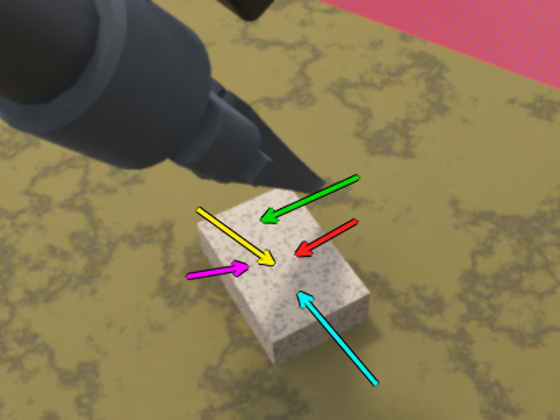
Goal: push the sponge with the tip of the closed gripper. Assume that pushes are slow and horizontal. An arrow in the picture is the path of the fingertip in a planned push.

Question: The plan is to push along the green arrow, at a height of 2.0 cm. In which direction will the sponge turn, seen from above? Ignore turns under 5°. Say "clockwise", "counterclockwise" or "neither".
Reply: counterclockwise
